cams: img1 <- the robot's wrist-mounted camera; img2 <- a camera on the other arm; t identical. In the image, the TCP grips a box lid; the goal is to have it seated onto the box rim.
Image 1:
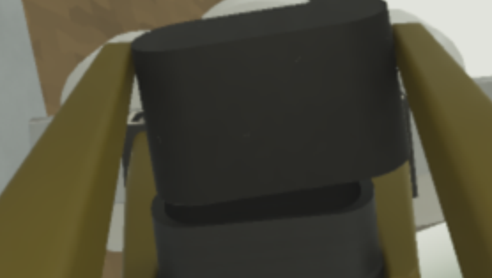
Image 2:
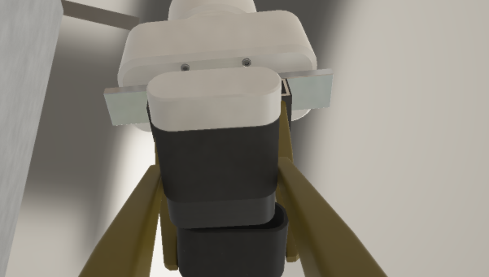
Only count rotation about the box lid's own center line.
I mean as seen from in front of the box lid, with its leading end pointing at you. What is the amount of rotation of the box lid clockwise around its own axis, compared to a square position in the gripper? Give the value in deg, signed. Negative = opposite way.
-0.5
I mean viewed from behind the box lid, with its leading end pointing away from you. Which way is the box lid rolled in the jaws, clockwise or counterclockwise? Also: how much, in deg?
clockwise, 0.5°
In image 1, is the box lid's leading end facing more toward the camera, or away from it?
away
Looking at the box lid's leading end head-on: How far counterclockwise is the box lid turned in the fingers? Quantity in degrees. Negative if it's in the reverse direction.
0.5
